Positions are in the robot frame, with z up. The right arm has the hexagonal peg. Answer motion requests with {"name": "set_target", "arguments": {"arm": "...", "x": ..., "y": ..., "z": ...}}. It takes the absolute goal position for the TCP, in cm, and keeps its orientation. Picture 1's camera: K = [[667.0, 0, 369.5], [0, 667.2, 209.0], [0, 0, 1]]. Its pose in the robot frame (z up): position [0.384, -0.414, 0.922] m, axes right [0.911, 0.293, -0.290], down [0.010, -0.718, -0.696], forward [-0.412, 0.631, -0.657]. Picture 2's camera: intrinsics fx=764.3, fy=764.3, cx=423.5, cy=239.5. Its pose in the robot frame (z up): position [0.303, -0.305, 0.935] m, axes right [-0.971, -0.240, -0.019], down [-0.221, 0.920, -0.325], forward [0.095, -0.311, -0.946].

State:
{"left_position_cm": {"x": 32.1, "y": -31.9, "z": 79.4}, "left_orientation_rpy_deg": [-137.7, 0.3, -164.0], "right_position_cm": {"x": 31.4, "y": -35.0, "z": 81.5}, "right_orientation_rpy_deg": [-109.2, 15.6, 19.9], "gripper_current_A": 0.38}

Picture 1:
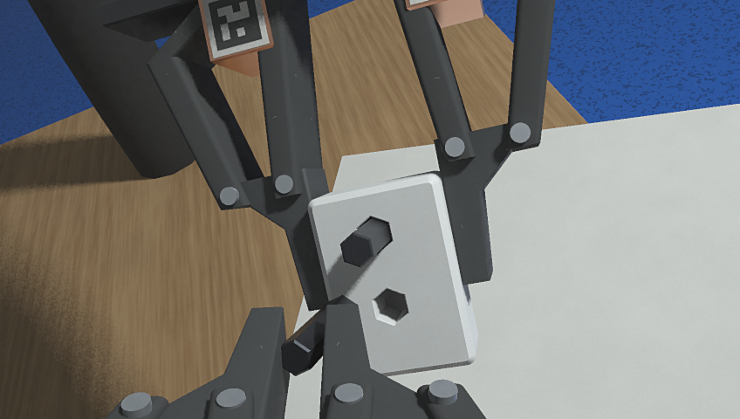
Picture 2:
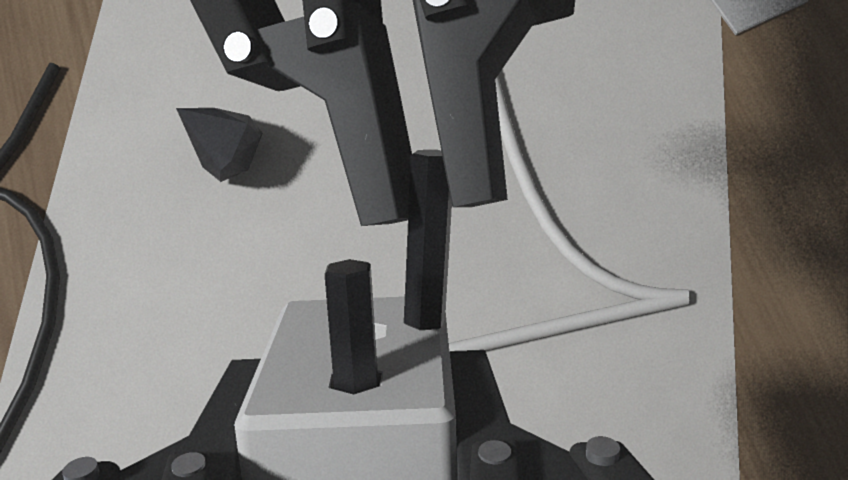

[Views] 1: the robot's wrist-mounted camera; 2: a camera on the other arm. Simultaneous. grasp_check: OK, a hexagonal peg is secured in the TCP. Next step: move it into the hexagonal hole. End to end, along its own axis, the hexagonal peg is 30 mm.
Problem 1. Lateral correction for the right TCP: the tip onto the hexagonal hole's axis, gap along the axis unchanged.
{"name": "set_target", "arguments": {"arm": "right", "x": 32.5, "y": -34.8, "z": 81.4}}

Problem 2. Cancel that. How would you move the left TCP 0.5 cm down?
{"name": "set_target", "arguments": {"arm": "left", "x": 32.1, "y": -31.9, "z": 78.9}}

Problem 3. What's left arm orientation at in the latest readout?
[-137.7, 0.3, -164.0]
